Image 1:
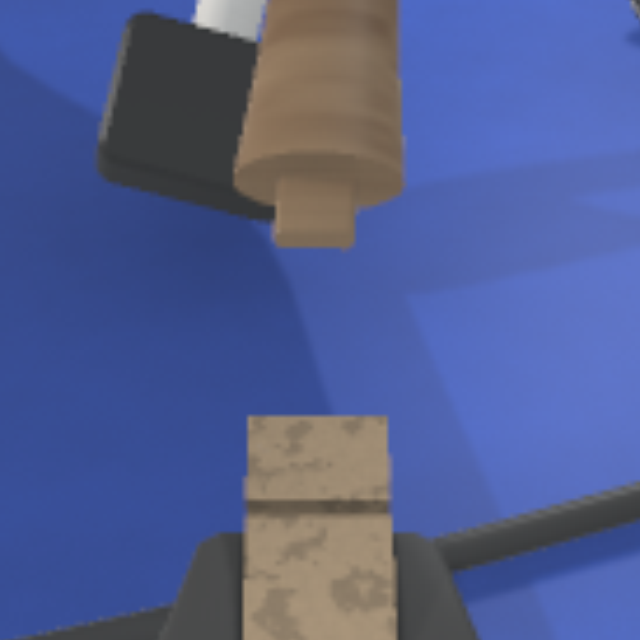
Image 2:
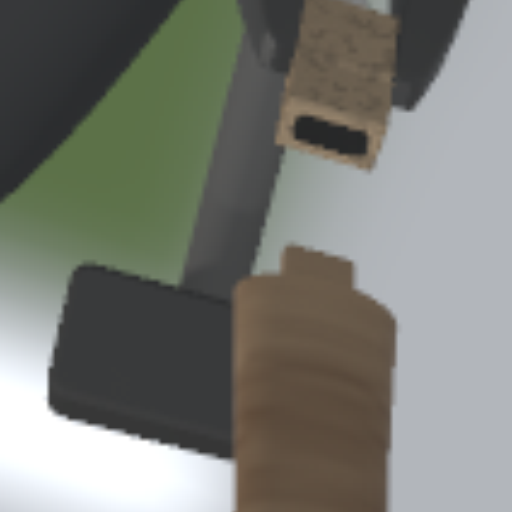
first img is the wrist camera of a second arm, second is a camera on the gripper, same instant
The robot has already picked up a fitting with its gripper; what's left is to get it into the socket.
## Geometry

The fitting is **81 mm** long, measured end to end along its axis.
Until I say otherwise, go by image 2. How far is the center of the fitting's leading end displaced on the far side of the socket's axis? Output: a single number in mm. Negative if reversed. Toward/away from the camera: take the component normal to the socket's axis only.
-1.6

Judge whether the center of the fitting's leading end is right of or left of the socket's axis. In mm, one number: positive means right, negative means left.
0.2

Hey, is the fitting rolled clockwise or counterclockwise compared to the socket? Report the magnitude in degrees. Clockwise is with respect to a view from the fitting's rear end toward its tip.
clockwise, 2°

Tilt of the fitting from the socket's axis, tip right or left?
left

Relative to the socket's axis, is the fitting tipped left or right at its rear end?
right
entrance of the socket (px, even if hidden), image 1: [316, 435]
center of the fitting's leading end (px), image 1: [313, 239]
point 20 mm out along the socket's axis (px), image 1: [315, 259]
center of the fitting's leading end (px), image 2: [317, 260]
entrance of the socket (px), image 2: [331, 136]
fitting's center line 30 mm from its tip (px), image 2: [312, 476]
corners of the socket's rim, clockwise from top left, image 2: [297, 111], [373, 134], [363, 160], [289, 138]
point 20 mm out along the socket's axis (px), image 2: [316, 248]
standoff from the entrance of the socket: 24.0 mm
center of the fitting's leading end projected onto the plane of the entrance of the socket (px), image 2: [334, 124]
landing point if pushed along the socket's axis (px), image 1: [315, 446]

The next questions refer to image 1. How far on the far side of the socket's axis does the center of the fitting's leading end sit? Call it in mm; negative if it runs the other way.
1.6
